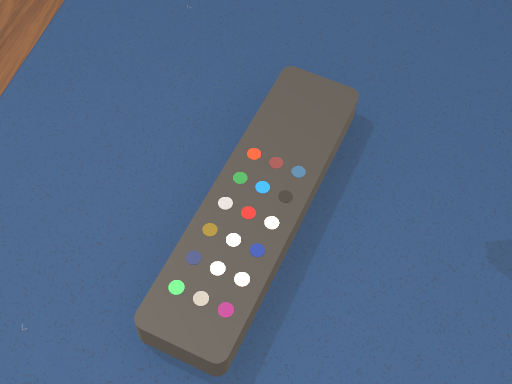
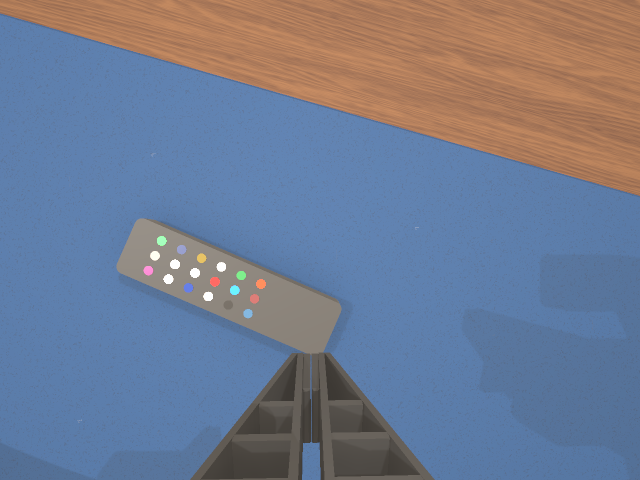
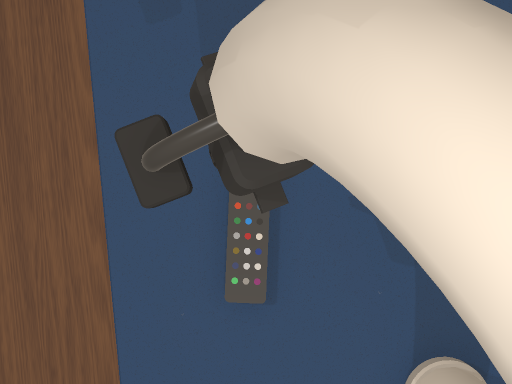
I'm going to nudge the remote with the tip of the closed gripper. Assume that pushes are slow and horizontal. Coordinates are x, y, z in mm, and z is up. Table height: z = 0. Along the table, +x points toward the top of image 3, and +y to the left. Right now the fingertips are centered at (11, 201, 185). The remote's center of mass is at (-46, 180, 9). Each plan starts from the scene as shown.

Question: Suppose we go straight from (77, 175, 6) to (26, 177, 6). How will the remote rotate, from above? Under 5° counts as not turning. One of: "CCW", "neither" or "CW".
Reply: neither

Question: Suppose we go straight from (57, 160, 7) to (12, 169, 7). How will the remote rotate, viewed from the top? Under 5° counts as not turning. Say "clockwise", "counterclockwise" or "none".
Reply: none

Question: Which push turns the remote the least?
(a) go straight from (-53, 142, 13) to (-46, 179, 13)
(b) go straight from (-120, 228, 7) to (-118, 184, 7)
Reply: (a)

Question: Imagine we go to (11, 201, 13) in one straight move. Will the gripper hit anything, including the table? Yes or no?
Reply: Yes

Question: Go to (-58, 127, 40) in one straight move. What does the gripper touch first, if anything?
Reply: Nothing

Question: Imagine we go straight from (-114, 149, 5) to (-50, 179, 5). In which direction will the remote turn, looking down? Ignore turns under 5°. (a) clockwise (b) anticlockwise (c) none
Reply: a

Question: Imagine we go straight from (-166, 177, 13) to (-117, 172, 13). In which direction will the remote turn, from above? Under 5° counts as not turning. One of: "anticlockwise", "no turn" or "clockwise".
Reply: no turn

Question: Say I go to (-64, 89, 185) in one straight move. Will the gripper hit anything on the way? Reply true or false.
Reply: false

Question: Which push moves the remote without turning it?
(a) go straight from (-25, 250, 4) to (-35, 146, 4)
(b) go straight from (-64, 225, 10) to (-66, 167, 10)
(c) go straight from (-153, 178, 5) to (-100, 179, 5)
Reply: (c)

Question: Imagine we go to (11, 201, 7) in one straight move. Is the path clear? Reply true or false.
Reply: false

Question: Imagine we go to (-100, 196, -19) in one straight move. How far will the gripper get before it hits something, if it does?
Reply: About 190 mm
